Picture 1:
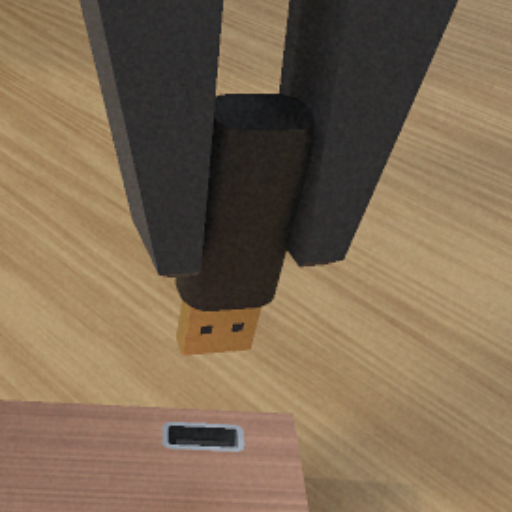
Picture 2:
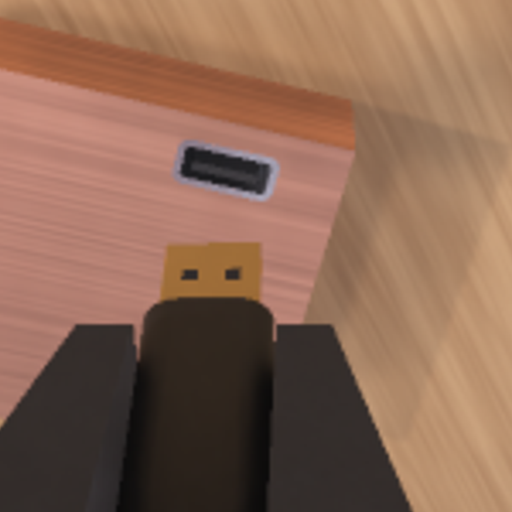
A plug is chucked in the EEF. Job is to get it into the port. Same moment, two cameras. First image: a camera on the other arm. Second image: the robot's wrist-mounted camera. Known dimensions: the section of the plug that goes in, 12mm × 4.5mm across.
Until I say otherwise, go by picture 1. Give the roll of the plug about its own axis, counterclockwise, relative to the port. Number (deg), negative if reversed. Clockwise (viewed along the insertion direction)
14
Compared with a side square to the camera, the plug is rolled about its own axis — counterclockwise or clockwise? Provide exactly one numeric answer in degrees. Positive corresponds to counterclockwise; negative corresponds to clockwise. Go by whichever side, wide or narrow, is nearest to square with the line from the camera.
23
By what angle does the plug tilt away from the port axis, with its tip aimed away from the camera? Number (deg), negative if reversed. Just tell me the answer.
8
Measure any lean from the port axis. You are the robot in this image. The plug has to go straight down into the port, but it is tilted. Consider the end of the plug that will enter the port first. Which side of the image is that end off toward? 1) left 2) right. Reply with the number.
1
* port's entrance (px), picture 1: x=203, y=436
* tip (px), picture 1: x=213, y=344
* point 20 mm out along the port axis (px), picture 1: x=212, y=347
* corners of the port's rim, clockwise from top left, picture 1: x=168, y=425, x=237, y=428, x=238, y=447, x=168, y=444
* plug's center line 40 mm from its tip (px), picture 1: x=257, y=129
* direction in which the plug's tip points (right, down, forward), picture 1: [-0.12, 0.68, 0.72]
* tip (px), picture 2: x=214, y=255
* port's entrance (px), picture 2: x=225, y=170
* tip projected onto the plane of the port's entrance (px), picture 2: x=225, y=171
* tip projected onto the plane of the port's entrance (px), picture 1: x=203, y=437
